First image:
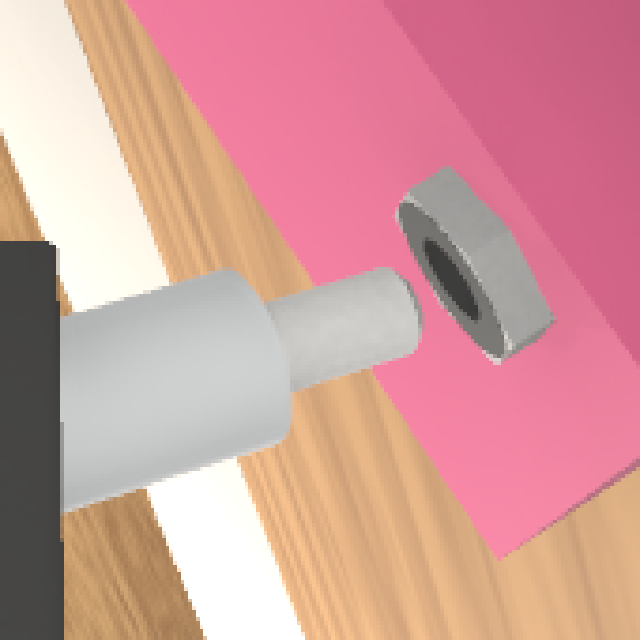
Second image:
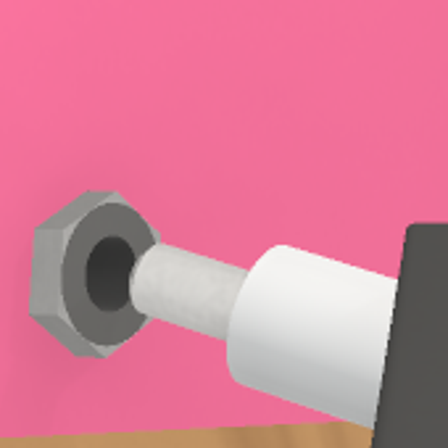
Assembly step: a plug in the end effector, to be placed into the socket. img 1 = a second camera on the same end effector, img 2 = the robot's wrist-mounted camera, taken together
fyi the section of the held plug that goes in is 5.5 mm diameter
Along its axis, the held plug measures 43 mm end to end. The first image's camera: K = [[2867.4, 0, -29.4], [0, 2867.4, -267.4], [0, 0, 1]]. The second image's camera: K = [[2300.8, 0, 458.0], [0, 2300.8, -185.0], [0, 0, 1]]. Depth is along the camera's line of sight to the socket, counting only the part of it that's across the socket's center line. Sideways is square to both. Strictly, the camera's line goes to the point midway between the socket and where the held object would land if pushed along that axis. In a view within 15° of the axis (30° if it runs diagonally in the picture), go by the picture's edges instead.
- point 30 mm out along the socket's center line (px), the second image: [422, 284]
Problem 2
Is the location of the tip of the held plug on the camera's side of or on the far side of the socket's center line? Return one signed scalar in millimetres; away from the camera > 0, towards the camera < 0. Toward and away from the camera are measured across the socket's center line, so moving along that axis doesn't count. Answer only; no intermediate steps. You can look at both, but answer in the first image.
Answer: 0.0
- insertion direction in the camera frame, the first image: [0.85, -0.49, 0.20]
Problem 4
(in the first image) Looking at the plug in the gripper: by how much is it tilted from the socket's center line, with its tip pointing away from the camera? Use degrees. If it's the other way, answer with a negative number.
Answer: 13
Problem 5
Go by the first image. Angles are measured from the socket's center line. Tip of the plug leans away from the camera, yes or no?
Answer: Yes
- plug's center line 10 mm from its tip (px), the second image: [253, 310]
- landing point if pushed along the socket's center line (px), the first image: [451, 278]
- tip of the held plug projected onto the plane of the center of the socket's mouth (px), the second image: [111, 273]
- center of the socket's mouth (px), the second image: [111, 274]
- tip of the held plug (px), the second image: [142, 274]
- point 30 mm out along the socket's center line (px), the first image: [41, 542]
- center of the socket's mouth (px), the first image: [451, 279]
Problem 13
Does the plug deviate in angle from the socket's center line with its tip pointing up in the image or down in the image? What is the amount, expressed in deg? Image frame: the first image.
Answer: 14° down
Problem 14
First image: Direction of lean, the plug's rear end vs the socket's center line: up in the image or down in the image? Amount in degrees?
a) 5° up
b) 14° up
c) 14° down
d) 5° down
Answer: b
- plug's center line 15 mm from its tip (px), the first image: [189, 374]
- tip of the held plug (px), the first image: [407, 307]
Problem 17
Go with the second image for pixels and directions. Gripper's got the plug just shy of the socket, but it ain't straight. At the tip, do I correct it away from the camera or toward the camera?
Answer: Away
